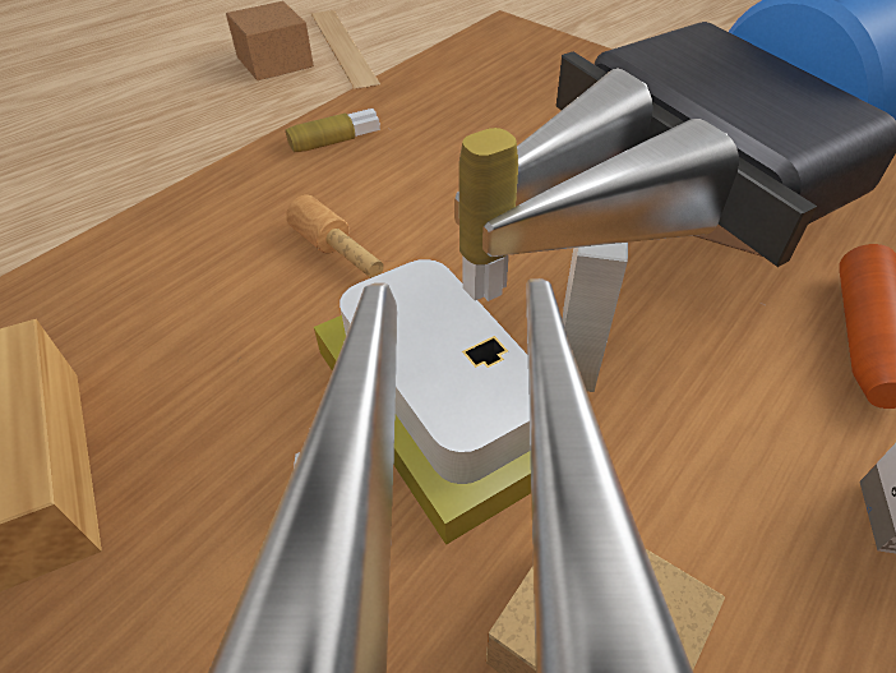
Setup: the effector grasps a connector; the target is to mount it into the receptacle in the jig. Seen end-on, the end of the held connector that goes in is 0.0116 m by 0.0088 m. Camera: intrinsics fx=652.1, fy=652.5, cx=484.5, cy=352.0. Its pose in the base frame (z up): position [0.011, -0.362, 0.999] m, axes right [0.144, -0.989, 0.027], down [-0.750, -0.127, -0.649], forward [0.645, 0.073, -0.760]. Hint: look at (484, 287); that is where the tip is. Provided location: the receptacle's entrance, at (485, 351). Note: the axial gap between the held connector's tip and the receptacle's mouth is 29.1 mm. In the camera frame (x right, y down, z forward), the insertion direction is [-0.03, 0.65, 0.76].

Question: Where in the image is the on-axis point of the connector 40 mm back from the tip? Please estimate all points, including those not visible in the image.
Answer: (488, 174)

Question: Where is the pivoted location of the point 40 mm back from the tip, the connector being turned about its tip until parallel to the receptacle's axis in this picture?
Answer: (488, 175)

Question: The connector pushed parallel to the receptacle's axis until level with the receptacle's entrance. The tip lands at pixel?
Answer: (482, 350)

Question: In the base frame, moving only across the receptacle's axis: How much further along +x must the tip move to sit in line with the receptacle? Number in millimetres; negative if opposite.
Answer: -0.3

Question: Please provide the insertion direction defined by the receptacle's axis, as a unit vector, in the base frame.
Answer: [0.00, 0.00, -1.00]

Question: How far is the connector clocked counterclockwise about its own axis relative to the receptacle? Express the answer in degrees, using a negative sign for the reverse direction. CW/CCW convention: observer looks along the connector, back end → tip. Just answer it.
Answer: 0

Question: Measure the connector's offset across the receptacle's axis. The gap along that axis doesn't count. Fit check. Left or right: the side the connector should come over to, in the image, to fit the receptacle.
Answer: Right

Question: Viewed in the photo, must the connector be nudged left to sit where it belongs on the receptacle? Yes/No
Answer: No
